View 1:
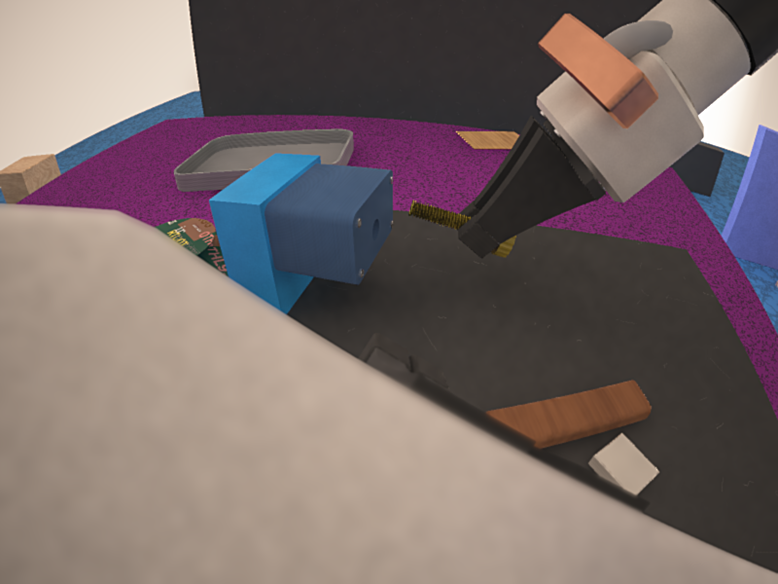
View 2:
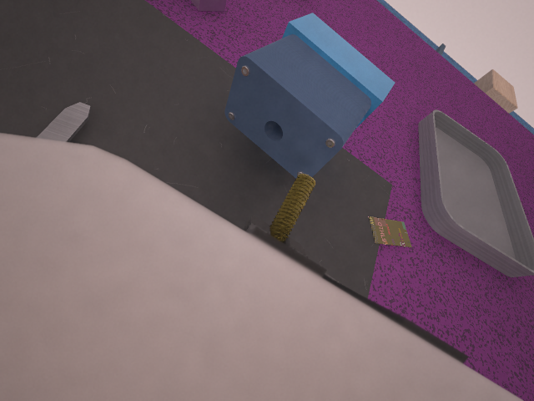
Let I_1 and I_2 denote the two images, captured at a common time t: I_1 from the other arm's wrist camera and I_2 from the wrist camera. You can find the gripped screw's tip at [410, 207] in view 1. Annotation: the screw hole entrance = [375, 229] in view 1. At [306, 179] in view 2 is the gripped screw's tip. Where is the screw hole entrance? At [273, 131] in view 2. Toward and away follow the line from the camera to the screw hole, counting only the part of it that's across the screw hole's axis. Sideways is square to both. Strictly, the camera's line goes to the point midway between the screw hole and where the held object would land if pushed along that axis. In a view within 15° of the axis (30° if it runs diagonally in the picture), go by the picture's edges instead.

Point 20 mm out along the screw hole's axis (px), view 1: [413, 235]
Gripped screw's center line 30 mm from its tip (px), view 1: [461, 222]
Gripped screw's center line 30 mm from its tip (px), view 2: [278, 232]
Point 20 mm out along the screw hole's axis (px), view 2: [251, 150]
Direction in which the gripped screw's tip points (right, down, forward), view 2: [0.48, -0.81, 0.33]
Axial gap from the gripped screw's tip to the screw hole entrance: 11 mm
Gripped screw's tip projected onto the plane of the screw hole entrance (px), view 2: [316, 167]
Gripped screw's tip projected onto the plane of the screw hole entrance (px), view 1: [391, 205]
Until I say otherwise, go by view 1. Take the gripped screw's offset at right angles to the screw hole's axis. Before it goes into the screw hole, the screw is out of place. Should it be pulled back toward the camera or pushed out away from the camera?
Pulled back
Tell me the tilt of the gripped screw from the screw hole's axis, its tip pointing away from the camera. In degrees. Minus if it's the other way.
-15.4
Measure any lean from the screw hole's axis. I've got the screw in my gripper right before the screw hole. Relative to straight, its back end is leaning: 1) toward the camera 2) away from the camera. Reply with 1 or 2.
2
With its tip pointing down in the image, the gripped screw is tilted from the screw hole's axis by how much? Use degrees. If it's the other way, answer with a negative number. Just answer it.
-7.9
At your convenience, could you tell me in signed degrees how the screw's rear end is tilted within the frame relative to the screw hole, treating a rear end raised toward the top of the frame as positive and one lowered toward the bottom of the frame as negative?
-7.9°
